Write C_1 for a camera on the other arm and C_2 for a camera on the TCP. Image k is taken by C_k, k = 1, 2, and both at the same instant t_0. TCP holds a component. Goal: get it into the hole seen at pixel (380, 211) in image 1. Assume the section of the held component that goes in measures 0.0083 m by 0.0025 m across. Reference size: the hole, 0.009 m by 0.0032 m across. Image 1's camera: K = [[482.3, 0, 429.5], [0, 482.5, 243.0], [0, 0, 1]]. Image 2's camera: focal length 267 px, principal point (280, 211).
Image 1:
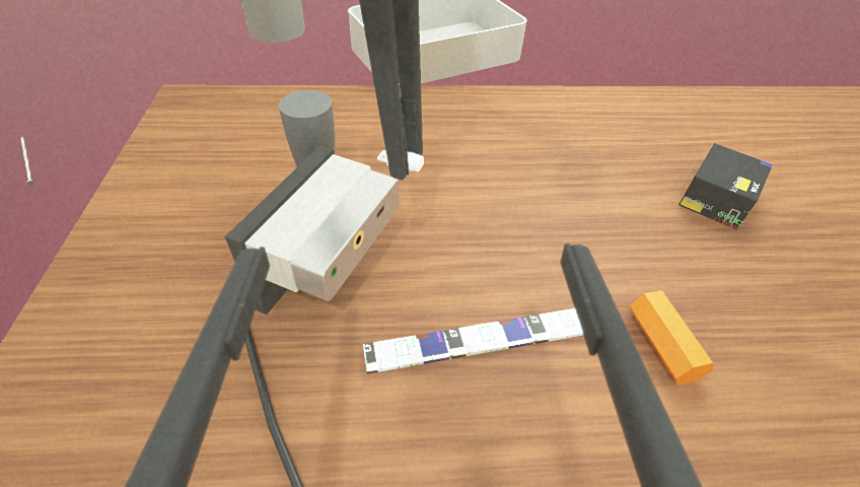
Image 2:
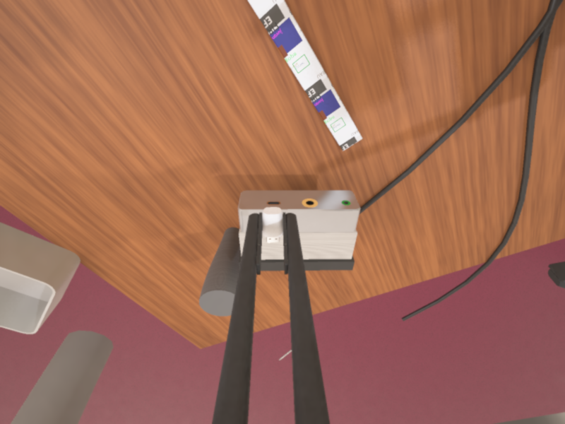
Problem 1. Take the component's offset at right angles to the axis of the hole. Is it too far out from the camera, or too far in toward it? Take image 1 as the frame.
Too far in toward the camera, 30.7 mm.

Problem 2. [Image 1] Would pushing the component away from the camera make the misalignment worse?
No

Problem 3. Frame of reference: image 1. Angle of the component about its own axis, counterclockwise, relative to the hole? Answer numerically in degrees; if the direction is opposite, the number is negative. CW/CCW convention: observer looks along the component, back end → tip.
0

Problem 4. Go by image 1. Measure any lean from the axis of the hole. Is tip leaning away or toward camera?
away

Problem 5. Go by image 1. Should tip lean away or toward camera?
toward

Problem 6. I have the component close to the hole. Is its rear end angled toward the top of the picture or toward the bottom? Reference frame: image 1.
Top

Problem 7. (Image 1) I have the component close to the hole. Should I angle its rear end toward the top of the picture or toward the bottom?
Bottom
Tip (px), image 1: (380, 155)
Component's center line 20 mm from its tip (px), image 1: (412, 162)
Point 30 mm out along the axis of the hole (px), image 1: (423, 226)
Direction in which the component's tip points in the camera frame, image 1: [-0.91, -0.26, 0.32]
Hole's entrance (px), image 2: (273, 203)
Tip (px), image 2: (273, 241)
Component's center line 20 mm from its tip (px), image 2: (272, 217)
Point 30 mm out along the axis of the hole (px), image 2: (273, 166)
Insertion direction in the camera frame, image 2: [-0.01, 0.81, 0.59]
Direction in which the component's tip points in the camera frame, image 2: [0.00, 0.75, 0.66]
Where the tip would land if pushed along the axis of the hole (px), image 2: (273, 243)
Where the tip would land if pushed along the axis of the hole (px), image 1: (377, 154)
